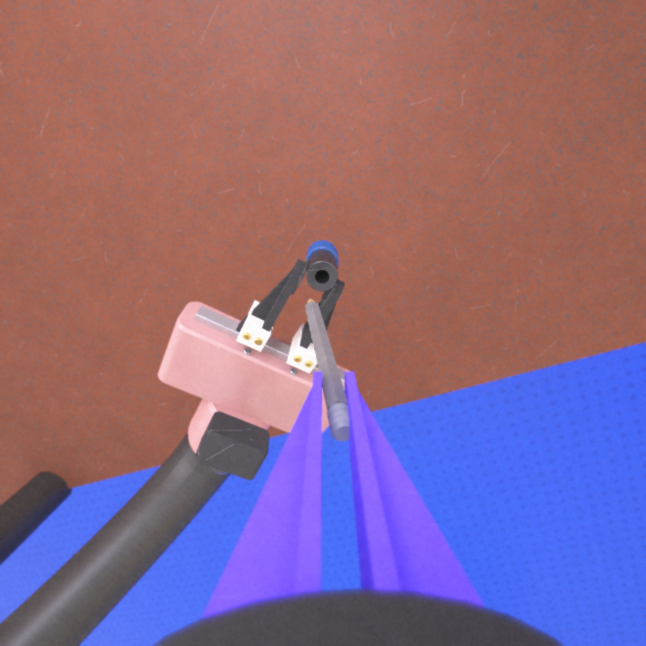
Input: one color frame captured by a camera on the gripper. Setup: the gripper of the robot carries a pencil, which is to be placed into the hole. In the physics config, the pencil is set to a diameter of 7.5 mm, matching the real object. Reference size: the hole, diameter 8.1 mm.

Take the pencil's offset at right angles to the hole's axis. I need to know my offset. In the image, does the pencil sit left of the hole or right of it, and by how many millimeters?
Left of it, 6.2 mm
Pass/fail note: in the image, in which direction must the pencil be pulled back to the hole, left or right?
Right
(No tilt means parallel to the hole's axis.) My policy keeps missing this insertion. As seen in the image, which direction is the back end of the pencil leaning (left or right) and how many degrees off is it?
Right, 7.3 degrees
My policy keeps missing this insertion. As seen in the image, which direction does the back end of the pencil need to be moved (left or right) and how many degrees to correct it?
Left, 7.3 degrees
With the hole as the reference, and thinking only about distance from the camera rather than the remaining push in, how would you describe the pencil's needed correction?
Closer to the camera
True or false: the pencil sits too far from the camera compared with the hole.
True
